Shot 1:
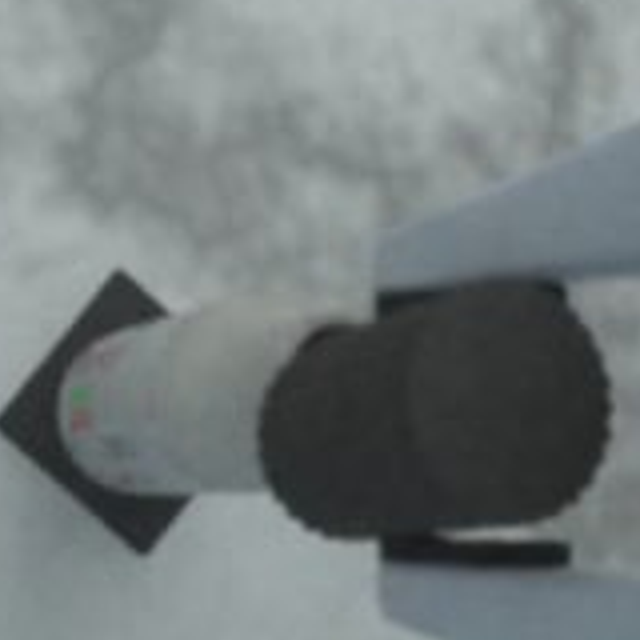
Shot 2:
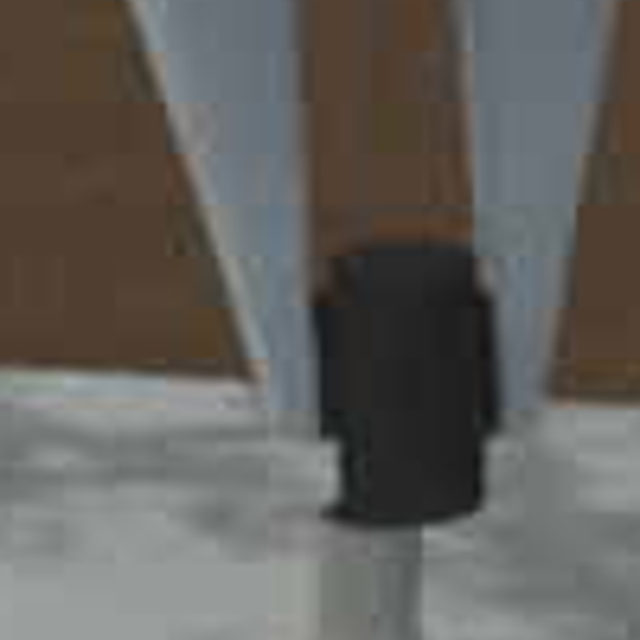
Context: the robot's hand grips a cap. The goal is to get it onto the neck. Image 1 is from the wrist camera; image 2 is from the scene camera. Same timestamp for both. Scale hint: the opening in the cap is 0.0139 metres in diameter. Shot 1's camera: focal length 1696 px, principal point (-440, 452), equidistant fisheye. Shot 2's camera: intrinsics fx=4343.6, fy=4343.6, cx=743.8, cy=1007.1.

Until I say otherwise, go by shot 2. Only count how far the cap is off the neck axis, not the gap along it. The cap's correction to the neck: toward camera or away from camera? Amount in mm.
Toward camera, 1 mm.
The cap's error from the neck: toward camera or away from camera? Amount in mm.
Away from camera, 1 mm.
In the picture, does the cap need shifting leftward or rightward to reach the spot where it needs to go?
It needs shifting leftward.
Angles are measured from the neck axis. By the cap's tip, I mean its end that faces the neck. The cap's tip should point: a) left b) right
a
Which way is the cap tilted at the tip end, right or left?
Right
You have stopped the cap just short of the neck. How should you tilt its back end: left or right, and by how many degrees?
Right, 4°
